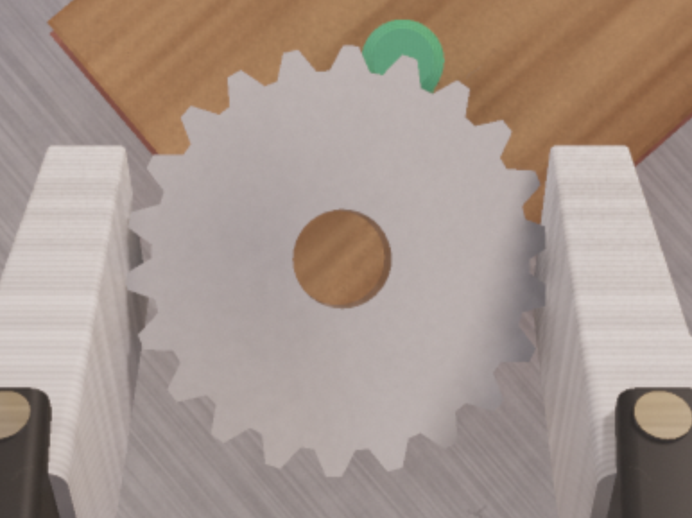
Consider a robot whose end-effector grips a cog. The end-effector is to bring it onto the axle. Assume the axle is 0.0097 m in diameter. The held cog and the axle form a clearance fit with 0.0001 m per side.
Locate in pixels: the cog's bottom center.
(337, 257)
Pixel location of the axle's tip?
(403, 59)
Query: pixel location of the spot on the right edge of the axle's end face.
(433, 59)
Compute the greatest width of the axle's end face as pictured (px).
61 px
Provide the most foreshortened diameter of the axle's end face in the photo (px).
60 px
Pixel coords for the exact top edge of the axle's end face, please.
(402, 28)
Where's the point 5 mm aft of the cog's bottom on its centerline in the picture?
(340, 258)
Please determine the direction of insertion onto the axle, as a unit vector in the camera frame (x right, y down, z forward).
[0.00, 0.08, 1.00]
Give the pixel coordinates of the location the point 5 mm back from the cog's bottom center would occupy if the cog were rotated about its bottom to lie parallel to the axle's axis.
(336, 258)
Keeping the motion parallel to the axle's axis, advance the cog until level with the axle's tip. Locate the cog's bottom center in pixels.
(339, 256)
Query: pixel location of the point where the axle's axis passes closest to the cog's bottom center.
(406, 45)
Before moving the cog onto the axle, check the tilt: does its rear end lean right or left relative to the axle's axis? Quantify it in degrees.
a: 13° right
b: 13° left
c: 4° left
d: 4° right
d
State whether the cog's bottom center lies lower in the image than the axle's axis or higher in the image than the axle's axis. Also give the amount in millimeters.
Lower, 23 mm
